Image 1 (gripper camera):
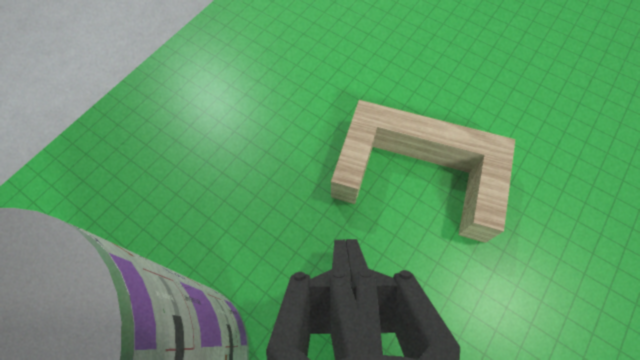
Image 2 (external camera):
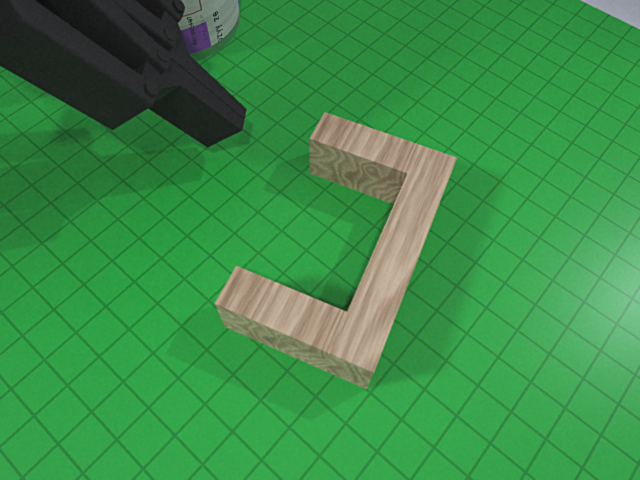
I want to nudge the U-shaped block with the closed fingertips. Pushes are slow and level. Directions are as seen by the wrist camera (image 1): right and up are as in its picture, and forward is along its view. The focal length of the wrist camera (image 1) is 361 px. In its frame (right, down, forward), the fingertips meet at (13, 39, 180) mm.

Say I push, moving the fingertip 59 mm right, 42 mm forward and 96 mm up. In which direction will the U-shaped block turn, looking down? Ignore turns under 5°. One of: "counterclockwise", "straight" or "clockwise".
clockwise

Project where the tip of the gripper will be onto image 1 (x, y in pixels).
(436, 86)

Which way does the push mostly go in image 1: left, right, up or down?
up
